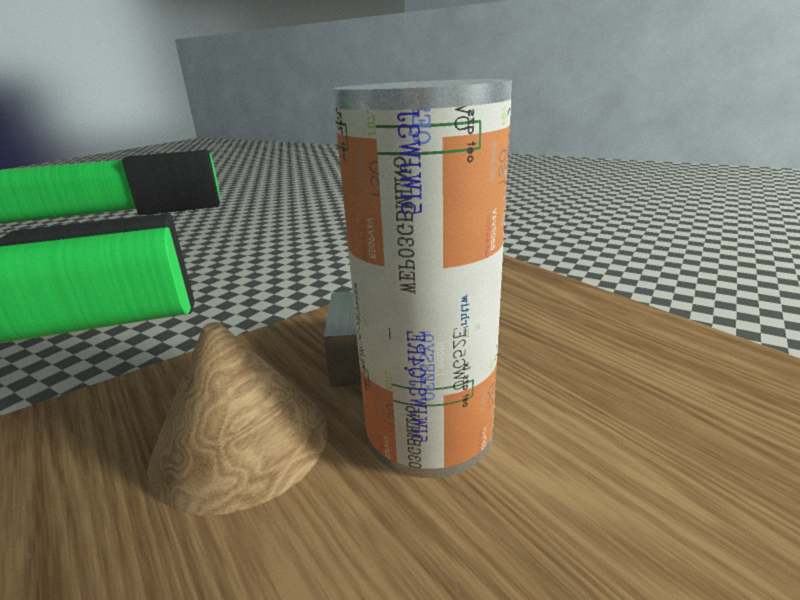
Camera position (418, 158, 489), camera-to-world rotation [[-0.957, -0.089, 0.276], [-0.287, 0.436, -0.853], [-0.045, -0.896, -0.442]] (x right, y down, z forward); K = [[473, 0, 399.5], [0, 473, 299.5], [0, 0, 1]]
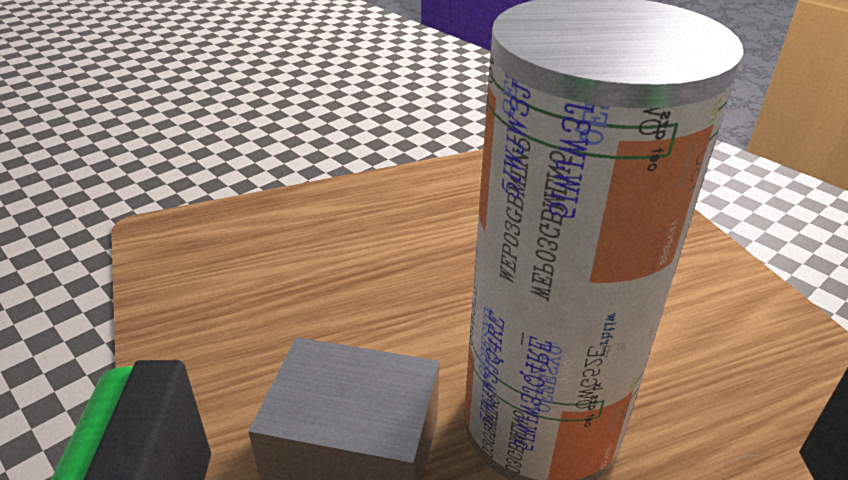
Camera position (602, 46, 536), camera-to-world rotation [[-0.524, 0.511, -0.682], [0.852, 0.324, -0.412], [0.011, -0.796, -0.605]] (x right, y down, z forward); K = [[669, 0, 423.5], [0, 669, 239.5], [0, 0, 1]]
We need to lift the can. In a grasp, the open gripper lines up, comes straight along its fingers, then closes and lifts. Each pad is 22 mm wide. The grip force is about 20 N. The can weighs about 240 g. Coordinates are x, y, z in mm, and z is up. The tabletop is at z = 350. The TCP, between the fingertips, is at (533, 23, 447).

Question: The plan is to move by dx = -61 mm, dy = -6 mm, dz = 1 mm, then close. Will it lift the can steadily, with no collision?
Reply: No

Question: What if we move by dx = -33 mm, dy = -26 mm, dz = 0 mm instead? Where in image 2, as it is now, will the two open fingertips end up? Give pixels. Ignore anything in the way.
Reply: (229, 251) and (708, 251)

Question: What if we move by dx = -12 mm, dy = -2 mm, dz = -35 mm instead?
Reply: (269, 475) and (758, 472)

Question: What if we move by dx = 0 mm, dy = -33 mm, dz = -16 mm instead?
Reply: (95, 389) and (611, 388)
